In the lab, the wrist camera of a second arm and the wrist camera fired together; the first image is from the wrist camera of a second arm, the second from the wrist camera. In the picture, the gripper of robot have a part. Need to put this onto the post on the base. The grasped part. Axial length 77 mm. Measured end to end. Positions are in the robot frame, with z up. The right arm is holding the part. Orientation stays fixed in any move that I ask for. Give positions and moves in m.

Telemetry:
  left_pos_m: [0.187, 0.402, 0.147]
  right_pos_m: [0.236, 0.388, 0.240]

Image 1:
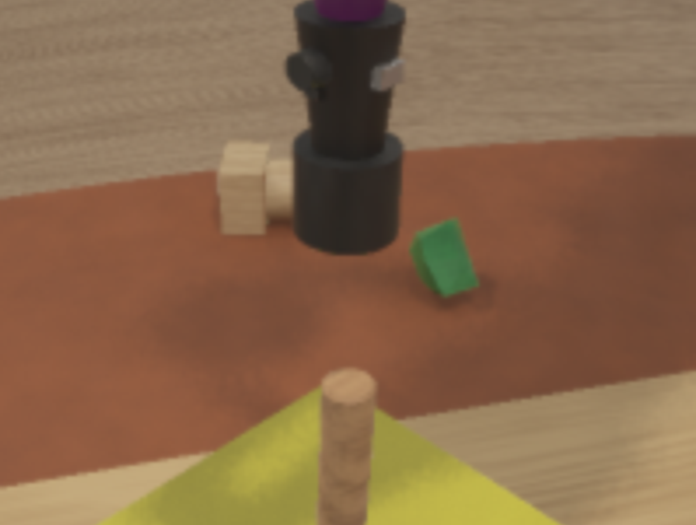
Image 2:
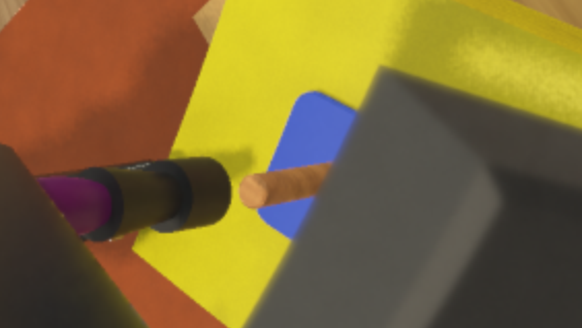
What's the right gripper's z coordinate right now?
0.240 m
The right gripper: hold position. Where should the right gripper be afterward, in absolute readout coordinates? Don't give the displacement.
[0.236, 0.388, 0.240]
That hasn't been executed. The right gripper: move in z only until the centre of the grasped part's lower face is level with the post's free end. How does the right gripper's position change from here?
[0.000, 0.000, -0.021]
